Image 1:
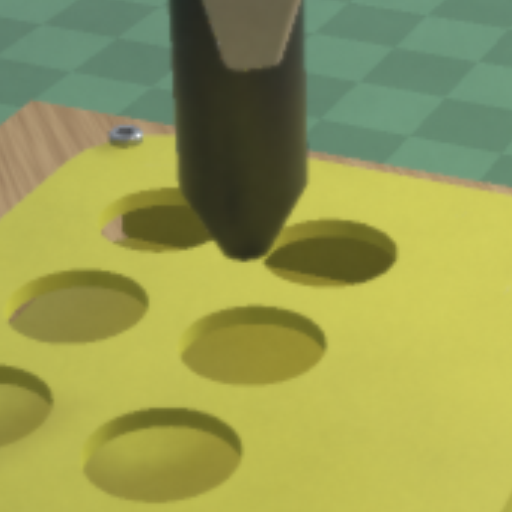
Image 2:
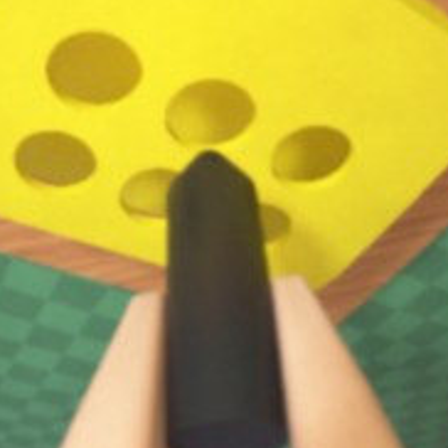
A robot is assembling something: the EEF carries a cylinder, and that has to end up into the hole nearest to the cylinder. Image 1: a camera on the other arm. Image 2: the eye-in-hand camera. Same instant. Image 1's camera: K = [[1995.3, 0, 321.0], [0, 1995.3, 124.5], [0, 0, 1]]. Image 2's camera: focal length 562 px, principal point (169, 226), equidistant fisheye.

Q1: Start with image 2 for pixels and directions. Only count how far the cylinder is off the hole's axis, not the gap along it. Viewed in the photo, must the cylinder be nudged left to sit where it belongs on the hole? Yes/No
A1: No
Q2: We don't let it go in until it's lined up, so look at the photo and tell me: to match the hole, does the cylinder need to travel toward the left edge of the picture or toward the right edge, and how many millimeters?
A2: Toward the right edge, 1.1 mm
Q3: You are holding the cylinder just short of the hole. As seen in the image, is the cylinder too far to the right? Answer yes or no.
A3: No
